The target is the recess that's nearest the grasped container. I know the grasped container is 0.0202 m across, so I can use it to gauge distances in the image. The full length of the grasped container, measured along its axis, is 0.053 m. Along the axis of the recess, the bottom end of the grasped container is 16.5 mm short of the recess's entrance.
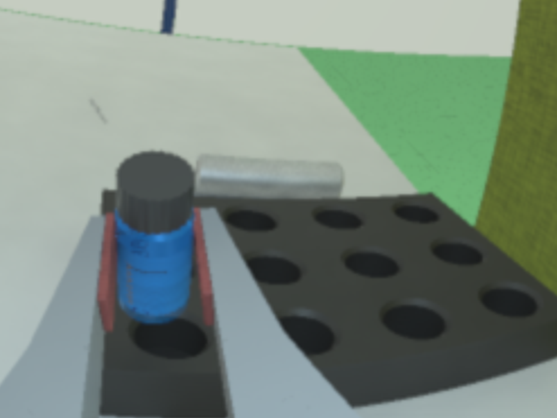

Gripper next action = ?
Tilt the grasped container's top 3° to the right and 17° further from the camera, pivoting on its lower end. Move the grasped container 6.6 mm to the right and 5.4 mm further from the camera. Then push it straight in.
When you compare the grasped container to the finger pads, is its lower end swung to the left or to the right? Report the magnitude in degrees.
Left, 5°
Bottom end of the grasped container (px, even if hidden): (153, 300)
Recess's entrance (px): (171, 332)
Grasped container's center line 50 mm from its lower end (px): (155, 182)
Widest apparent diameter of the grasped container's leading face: 55 px
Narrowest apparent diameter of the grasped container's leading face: 41 px
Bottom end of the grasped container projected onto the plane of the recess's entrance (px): (148, 339)
